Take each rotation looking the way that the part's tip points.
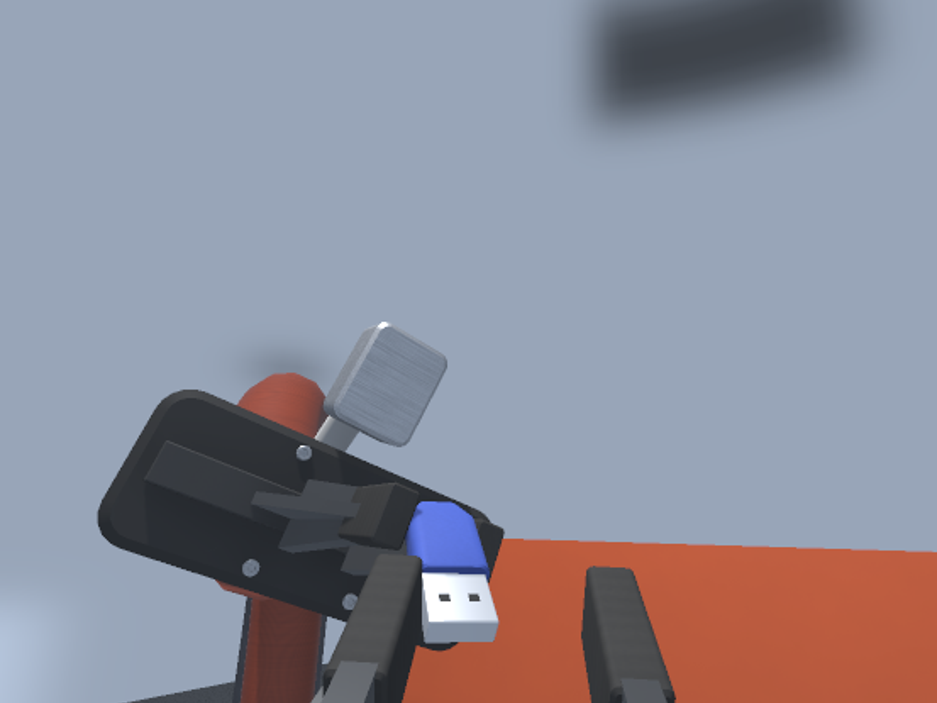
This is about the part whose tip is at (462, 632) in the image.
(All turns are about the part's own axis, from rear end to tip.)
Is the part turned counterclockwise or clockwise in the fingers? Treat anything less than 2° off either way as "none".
Clockwise
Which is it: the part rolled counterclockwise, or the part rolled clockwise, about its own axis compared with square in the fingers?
Clockwise
